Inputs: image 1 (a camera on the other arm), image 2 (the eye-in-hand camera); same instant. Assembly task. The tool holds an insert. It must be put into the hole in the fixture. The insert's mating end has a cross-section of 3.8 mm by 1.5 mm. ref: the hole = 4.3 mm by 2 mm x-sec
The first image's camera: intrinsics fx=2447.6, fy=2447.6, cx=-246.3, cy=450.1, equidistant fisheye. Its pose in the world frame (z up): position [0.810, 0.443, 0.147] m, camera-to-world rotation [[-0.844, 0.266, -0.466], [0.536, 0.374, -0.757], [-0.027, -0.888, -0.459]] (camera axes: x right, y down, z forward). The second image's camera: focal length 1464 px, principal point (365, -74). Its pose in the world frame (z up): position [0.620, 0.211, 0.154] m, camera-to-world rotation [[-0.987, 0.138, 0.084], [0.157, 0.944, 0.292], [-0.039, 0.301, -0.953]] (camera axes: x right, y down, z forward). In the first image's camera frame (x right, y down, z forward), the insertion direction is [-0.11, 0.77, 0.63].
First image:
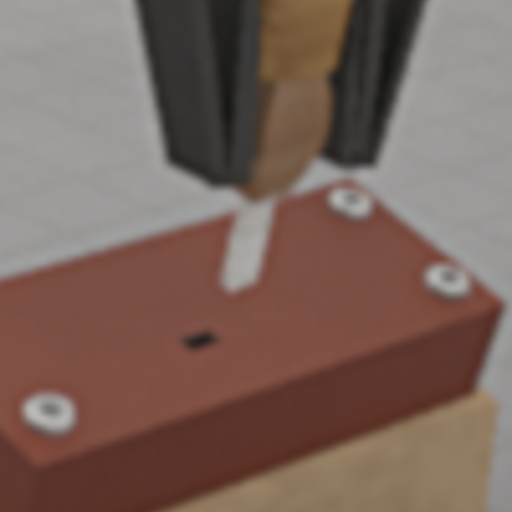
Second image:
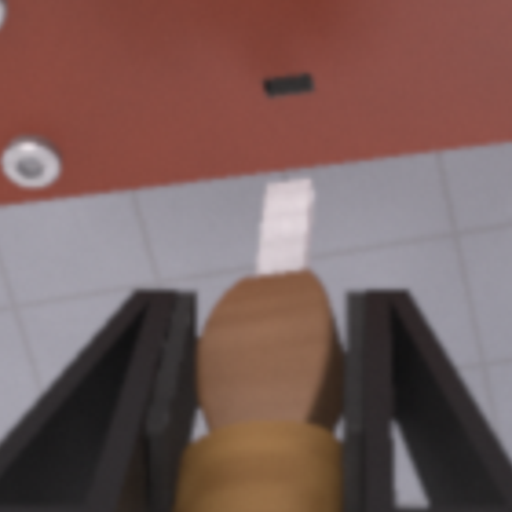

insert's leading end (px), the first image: (238, 281)
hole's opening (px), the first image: (200, 340)
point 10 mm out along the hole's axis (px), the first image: (219, 267)
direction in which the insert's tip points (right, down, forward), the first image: [-0.08, 0.77, 0.63]
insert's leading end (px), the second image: (290, 188)
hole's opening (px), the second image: (288, 85)
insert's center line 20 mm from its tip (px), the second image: (272, 370)
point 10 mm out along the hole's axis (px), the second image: (283, 159)
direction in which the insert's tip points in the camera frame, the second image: [0.02, -0.51, 0.86]
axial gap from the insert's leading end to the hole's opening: 10.2 mm
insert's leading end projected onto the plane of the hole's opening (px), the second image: (295, 112)
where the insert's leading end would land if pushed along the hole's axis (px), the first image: (217, 356)
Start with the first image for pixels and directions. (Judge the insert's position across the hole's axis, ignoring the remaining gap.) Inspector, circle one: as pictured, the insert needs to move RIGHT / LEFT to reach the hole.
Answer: Left
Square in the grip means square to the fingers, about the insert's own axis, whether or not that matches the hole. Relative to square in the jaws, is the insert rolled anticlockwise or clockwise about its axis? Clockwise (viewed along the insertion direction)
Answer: anticlockwise
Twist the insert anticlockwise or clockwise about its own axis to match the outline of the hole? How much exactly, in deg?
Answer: 2° clockwise
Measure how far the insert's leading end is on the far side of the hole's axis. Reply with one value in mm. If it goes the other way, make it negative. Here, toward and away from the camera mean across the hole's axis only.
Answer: -2.0
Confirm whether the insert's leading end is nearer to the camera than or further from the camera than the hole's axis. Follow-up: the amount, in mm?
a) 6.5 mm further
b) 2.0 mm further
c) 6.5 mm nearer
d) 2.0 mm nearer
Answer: d
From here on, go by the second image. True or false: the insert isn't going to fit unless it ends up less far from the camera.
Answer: True
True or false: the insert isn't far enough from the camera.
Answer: False
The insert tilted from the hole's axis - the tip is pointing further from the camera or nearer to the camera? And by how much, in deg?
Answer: 1° further
